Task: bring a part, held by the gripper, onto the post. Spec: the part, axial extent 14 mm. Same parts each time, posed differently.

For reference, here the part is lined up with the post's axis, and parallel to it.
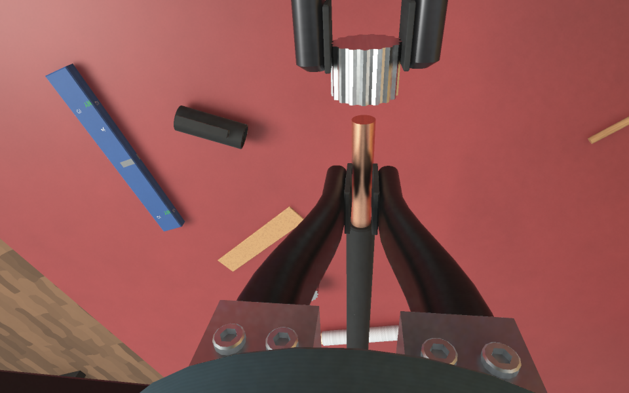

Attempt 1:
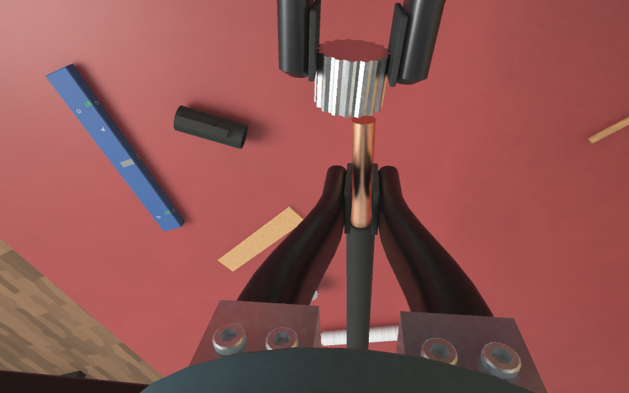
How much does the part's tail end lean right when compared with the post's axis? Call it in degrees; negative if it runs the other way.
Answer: 5
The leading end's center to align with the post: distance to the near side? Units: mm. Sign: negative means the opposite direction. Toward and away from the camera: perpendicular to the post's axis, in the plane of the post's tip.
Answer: -5.3

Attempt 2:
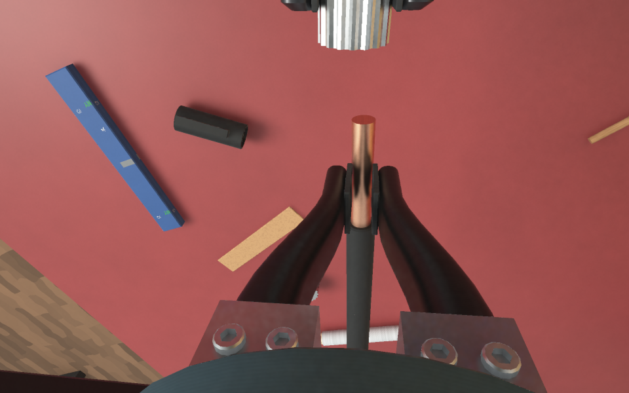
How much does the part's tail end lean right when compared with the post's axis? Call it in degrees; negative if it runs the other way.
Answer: 2
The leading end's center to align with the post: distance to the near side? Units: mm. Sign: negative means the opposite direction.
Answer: 1.6

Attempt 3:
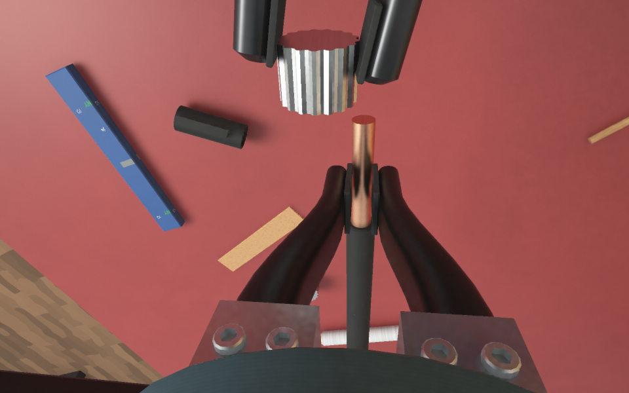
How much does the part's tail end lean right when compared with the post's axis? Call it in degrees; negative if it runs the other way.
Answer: 2
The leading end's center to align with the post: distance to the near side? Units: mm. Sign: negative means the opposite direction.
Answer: -14.9

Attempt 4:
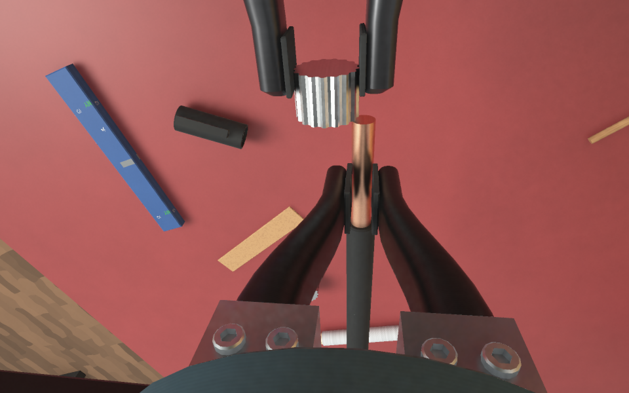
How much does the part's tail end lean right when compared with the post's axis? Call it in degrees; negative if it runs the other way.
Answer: 0
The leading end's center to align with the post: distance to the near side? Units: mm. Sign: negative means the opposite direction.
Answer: 1.3

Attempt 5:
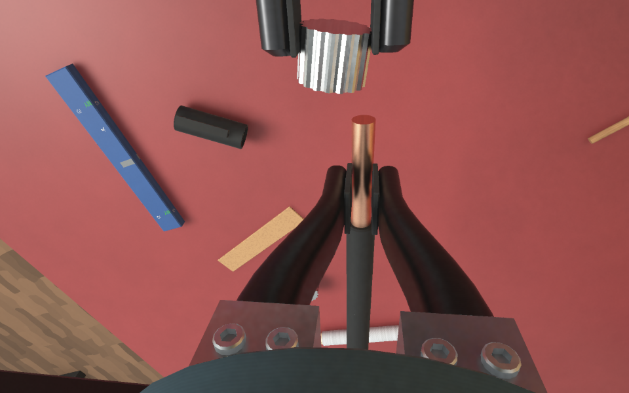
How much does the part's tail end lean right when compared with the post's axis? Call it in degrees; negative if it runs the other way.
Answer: 8
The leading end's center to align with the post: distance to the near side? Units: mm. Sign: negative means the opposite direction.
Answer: -2.2

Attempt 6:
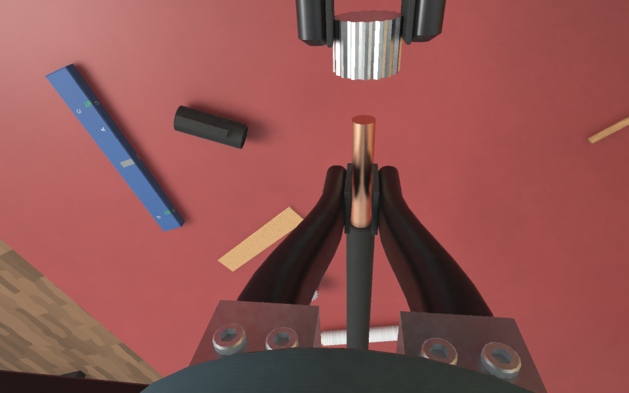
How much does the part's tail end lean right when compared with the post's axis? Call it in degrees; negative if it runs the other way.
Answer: 0
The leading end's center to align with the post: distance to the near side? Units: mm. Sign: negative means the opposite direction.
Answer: 4.3

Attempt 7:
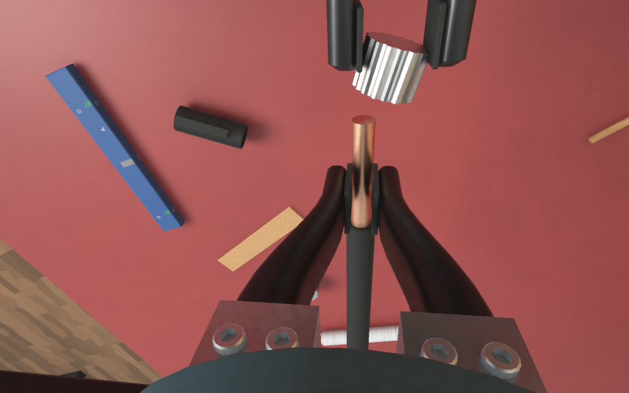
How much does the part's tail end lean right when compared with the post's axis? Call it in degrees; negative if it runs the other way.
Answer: 15
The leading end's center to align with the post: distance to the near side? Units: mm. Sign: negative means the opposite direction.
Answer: 6.3
